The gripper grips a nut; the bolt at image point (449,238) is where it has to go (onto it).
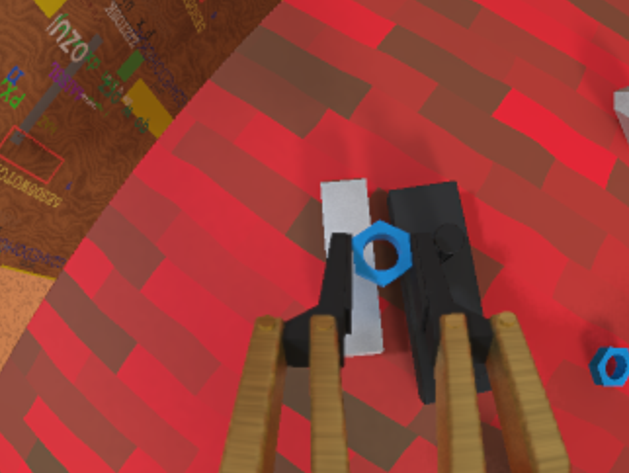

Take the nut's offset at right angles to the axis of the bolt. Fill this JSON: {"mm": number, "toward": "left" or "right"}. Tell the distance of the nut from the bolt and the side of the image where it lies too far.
{"mm": 26.0, "toward": "left"}
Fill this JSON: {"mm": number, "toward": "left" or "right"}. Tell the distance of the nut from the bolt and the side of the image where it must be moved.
{"mm": 26.0, "toward": "right"}
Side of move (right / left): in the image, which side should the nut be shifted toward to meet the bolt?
Right
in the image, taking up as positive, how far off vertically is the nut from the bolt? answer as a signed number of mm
-6.8 mm
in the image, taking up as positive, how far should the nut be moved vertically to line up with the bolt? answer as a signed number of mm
+6.8 mm
